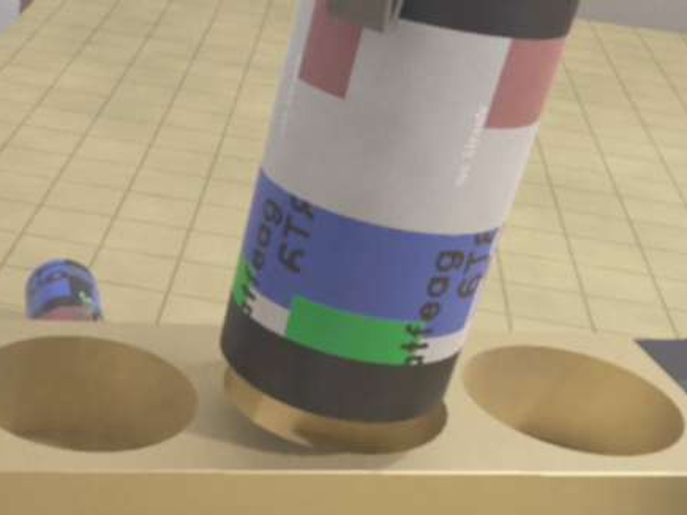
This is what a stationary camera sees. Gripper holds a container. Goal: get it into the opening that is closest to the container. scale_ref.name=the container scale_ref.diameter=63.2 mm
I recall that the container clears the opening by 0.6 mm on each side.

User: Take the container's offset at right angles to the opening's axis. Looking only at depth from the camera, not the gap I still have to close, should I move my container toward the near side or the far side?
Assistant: Toward the far side.

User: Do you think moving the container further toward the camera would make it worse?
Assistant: Yes

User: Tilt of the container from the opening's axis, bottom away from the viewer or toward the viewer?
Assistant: toward

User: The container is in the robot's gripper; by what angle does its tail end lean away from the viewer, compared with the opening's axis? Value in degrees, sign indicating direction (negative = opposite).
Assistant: +3

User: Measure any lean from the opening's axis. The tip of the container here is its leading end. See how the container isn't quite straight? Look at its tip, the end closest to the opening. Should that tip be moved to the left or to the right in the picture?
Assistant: Right

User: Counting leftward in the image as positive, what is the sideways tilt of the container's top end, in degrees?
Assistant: -3°
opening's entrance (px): [334, 393]
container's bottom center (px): [330, 369]
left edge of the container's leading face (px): [226, 342]
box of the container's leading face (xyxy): [225, 321, 436, 423]
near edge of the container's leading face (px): [319, 415]
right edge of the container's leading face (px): [436, 396]
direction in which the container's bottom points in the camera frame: [-0.15, 0.84, 0.52]

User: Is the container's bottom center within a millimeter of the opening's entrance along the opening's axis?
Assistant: no
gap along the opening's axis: 1.2 cm
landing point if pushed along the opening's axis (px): [321, 405]
